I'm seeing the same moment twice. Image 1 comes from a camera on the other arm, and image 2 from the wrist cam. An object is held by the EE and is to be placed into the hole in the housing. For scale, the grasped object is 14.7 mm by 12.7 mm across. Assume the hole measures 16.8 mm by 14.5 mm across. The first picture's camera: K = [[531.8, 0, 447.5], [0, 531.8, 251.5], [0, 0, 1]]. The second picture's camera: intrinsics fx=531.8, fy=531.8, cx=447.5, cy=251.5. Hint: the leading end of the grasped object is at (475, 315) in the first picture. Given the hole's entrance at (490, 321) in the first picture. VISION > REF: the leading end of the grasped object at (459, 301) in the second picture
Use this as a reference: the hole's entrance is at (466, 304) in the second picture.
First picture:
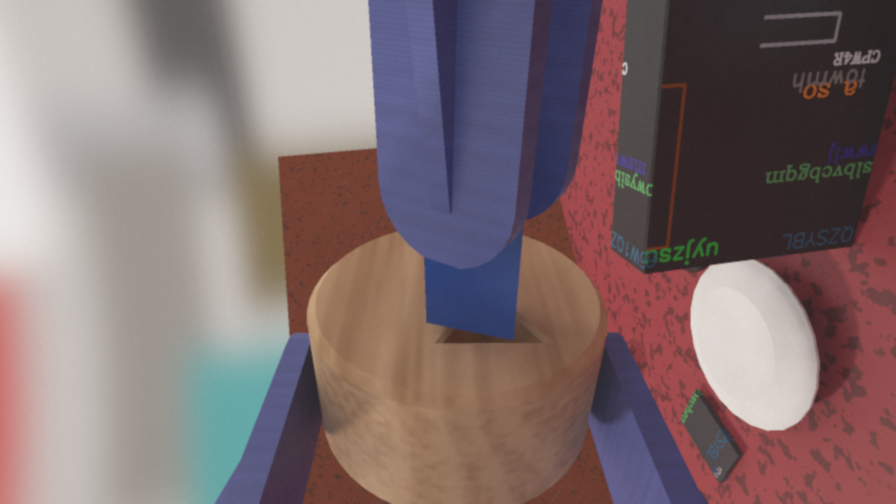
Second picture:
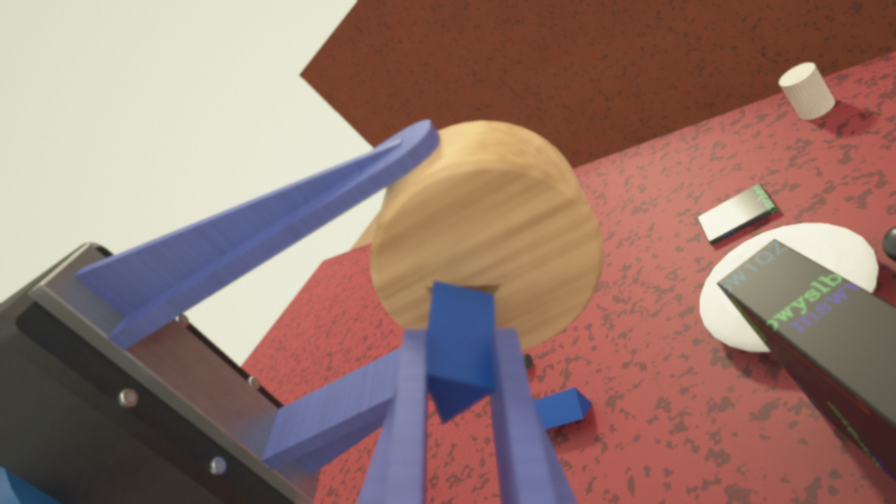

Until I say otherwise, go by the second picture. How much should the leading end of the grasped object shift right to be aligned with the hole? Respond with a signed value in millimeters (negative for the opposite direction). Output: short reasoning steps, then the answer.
Tip at (459, 301), hole at (466, 304)
Gap along the axis ≈ 1.6 mm
Pushed straight in, it lands at (459, 297)
Its miss has a component of 6.7 px left
Scale that way ≈ 4.15 px/mm
Offset = 6.7 / 4.15 = 1.6 mm
=> 1.6

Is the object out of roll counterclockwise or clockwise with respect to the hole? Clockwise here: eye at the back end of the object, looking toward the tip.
clockwise

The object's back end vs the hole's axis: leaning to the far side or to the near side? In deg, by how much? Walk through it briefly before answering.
If it were straight, the object would be seen about 37° from end-on
It's seen about 37° from end-on
Its back end leans 37 - 37 = 0°
=> 0°

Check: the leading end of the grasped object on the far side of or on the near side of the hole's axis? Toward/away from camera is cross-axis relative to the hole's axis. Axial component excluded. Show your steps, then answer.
The second picture: tip at (459, 301), hole at (466, 304)
The first picture: tip at (475, 315), hole at (490, 321)
Let g be the gap along the axis, d the offset away from the second picture's camera, and s the offset to the right in the second picture
s ≈ -1.6 mm
In the second picture it looks -0.8 mm out along the axis: 0.6 g + 0.8 d + 0.01 s = -0.8
In the first picture it looks 0.8 mm out along the axis: 0.78 g - 0.25 d + 0.57 s = 0.8
Solving: g = 1.5 mm, d = -2.1 mm
=> near side
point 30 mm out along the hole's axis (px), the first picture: (501, 155)
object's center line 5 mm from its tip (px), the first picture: (476, 291)
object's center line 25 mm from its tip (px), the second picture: (454, 378)
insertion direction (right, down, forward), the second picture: [0.01, -0.52, 0.86]
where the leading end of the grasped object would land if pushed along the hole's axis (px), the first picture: (475, 322)
